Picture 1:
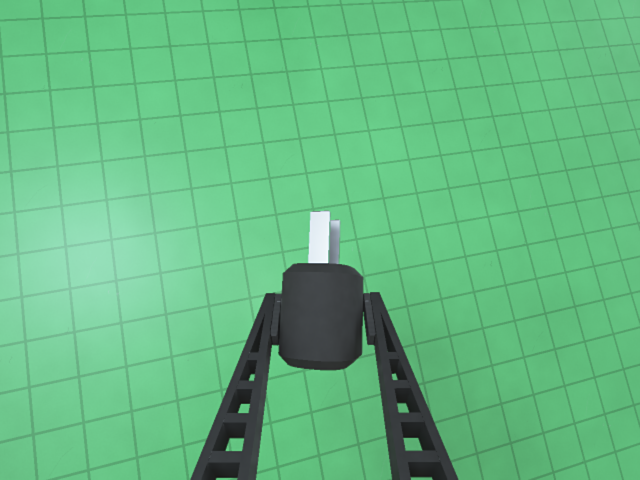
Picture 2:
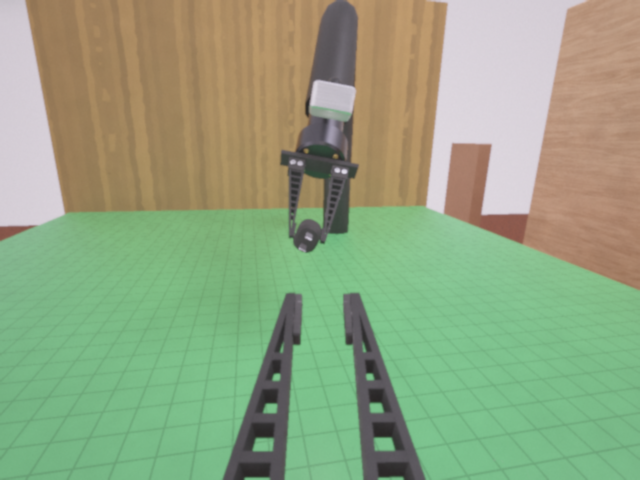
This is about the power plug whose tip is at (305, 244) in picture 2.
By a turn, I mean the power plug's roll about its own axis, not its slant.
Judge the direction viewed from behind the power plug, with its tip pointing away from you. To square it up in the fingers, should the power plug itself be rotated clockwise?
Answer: yes

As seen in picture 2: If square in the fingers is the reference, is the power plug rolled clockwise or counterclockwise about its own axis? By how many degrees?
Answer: clockwise, 17.3 degrees

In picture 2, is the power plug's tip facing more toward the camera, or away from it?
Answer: toward
